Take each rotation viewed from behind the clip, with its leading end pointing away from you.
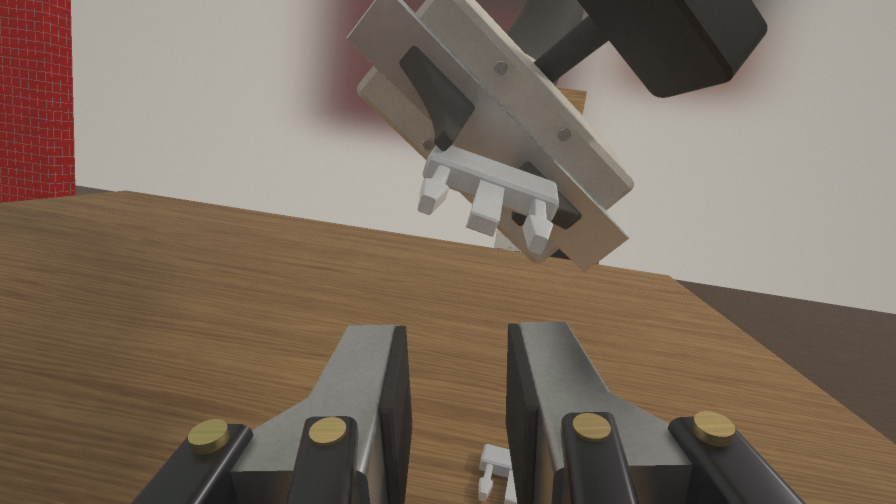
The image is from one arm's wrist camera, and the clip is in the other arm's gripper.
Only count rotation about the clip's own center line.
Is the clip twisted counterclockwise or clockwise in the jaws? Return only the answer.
clockwise
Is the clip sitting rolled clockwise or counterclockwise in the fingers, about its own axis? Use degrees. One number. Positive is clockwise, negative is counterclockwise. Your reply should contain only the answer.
25
